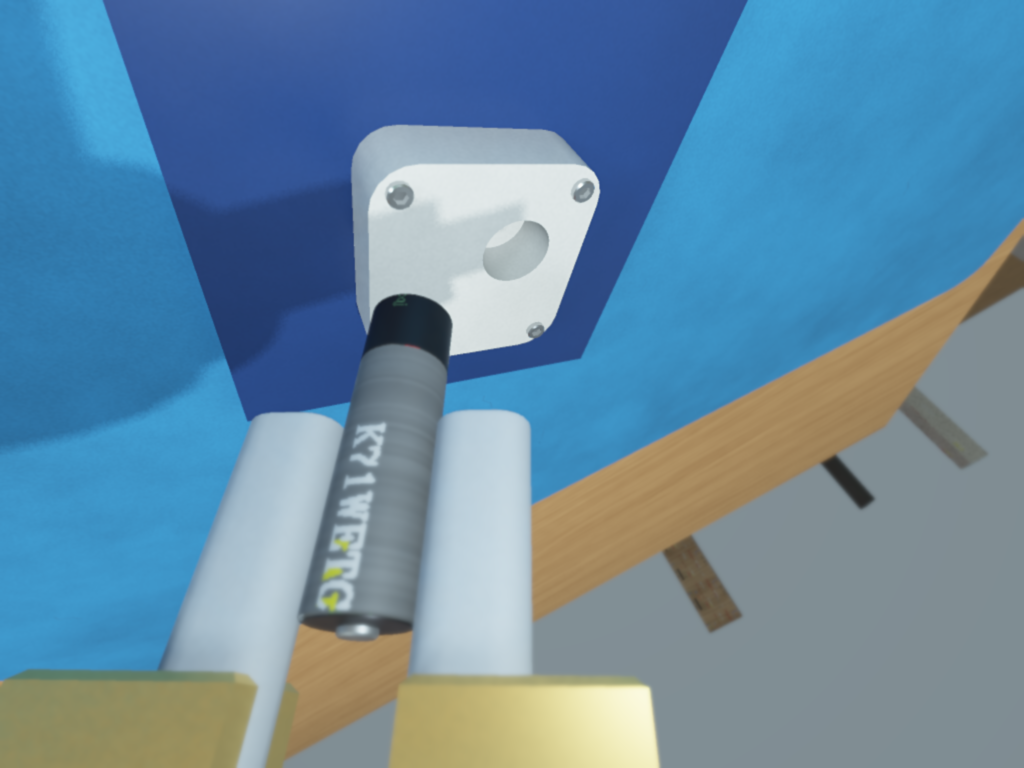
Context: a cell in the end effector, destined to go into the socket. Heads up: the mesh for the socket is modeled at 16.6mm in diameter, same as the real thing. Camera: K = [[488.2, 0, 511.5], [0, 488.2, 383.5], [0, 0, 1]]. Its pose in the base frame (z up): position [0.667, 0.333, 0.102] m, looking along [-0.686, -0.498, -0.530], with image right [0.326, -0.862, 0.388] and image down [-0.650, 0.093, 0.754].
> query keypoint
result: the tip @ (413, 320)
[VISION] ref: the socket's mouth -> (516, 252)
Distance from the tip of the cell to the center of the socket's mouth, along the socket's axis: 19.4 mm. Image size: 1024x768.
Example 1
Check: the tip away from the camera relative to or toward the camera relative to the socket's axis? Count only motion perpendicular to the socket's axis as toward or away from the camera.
Toward
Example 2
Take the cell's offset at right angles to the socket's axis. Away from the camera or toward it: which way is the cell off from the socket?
toward
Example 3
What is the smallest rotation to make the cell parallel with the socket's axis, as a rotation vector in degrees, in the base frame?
[22, 8, 0]
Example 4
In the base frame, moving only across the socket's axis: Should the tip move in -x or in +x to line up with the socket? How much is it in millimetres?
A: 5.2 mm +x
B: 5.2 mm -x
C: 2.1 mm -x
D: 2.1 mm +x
D
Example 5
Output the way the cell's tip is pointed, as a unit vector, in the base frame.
[0.13, -0.38, -0.92]
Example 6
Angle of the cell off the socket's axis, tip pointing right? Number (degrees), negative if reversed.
22
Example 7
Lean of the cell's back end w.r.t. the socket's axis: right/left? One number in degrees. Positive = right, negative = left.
-22
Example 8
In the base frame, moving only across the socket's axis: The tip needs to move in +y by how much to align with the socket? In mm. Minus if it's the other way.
-29.8
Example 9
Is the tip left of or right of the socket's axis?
Left
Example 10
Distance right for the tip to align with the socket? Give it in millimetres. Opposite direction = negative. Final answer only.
24.9
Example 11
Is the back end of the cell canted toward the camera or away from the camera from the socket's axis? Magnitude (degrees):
Toward, 8 degrees
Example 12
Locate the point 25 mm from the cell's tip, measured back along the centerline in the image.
(391, 443)
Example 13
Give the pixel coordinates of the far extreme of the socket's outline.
(525, 275)
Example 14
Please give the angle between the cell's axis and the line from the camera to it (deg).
48 degrees
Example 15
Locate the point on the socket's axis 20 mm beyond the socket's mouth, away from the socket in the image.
(554, 311)
